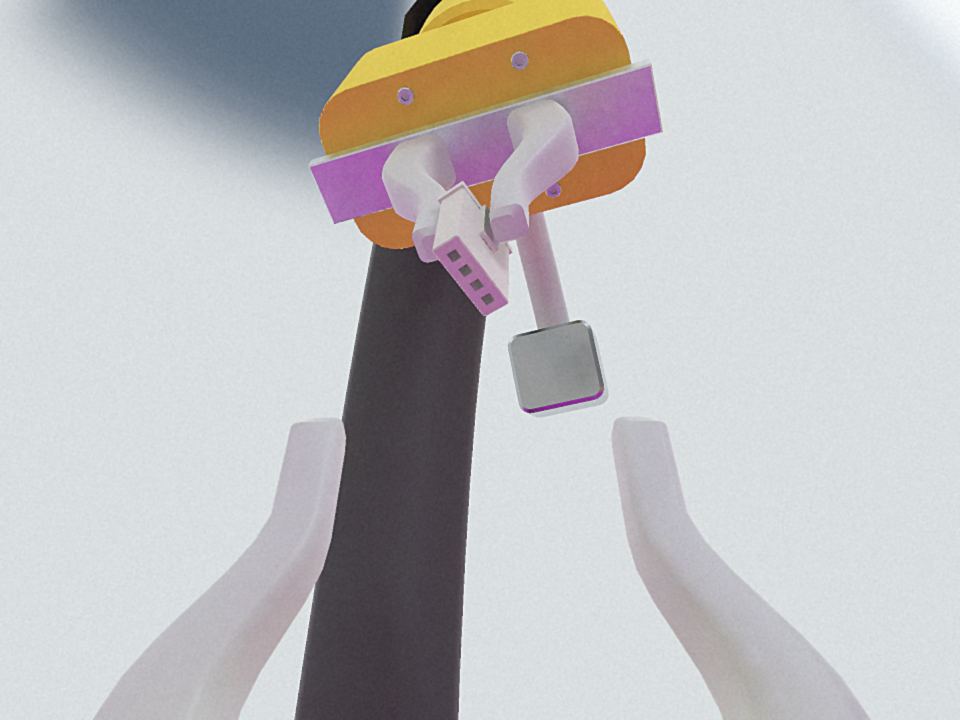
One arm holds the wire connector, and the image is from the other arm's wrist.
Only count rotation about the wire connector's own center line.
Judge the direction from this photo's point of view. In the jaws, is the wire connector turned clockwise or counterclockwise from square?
counterclockwise
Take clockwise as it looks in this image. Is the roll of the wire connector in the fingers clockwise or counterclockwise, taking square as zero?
counterclockwise
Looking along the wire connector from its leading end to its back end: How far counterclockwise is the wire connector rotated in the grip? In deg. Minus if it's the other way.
17.5
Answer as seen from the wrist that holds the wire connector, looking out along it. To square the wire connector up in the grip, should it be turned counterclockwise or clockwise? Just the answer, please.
counterclockwise
